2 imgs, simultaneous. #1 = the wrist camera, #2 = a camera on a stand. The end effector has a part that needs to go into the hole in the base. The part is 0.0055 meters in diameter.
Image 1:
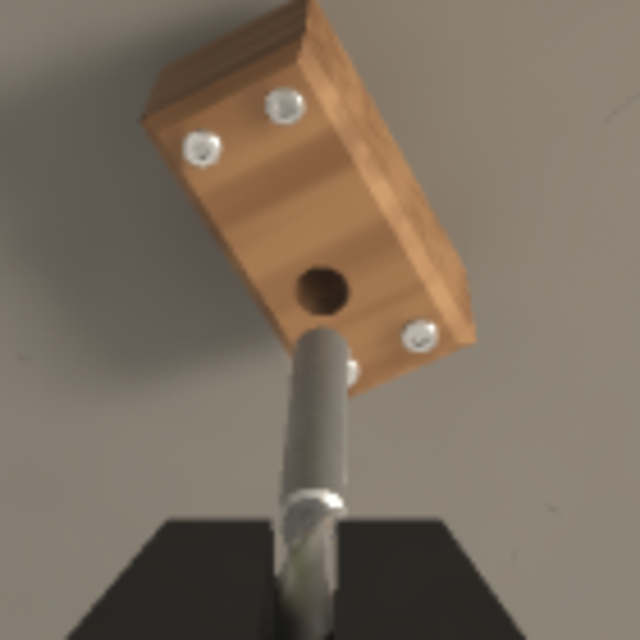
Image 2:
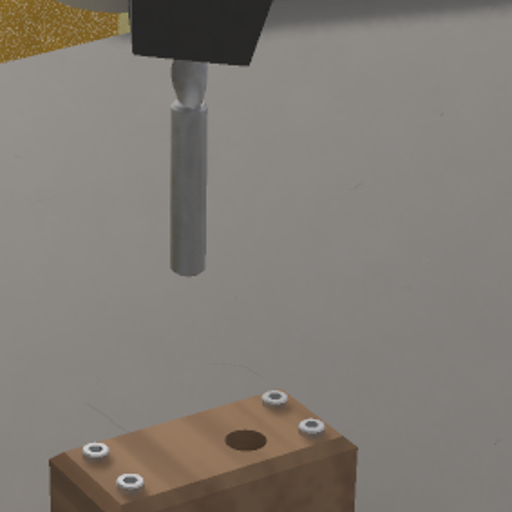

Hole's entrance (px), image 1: (321, 291)
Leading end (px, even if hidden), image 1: (321, 348)
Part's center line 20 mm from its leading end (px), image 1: (314, 467)
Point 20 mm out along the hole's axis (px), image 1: (316, 378)
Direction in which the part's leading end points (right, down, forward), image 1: [0.00, -0.46, 0.89]
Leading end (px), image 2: (187, 270)
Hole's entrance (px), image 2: (245, 440)
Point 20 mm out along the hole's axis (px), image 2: (248, 329)
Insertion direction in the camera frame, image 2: [-0.04, 0.85, 0.52]
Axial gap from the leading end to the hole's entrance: 30 mm
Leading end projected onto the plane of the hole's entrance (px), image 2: (186, 438)
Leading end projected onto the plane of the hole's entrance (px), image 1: (329, 221)
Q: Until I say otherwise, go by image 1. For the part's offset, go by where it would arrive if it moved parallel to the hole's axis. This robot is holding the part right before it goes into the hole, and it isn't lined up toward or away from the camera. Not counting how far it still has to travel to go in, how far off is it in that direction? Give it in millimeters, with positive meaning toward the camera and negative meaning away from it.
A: +10 mm
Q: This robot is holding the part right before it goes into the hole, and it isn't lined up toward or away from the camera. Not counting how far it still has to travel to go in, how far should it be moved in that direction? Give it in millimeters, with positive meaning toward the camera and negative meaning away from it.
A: -10 mm
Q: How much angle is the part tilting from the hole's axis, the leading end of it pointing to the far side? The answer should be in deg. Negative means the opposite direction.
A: 0
